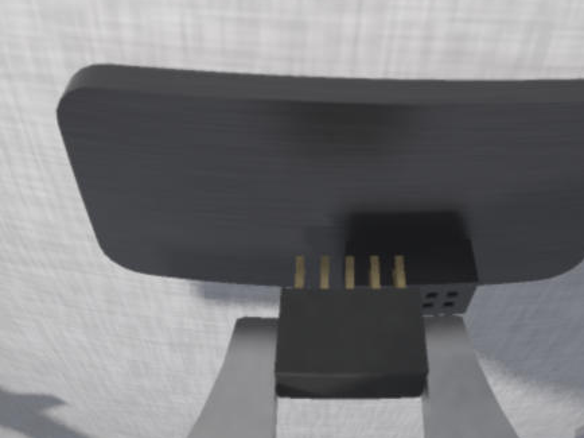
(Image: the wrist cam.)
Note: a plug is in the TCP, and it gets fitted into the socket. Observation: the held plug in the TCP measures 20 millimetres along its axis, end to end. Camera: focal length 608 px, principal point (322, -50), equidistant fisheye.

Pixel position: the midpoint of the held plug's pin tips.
(349, 265)

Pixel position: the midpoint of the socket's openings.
(409, 301)

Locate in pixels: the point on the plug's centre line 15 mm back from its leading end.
(350, 354)

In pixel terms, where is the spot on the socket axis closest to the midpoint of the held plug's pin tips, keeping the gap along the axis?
(410, 309)

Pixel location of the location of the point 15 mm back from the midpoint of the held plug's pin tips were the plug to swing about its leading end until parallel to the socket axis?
(351, 356)

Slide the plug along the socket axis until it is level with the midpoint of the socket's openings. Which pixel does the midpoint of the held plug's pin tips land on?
(349, 256)

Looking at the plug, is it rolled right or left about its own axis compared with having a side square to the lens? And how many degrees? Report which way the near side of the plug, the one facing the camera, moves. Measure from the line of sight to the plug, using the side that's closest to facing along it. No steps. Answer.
2° right

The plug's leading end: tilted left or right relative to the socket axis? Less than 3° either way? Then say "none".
none

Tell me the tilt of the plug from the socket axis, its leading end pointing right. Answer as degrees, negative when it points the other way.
0

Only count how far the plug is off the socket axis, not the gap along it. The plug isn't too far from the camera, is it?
No, it isn't.

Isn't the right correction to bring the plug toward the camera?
No

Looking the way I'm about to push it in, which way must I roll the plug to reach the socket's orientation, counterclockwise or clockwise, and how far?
Clockwise, 2°.

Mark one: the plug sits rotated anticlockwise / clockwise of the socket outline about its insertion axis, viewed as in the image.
anticlockwise

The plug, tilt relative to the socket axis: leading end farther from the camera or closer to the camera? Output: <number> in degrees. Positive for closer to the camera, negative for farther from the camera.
-3

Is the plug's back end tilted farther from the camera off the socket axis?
No

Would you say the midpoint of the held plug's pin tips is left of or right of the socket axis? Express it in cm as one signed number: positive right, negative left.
-0.88

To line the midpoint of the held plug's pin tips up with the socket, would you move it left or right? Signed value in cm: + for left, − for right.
-0.88

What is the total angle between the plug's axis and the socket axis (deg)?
3

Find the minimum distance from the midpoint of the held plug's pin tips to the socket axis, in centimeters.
1.78
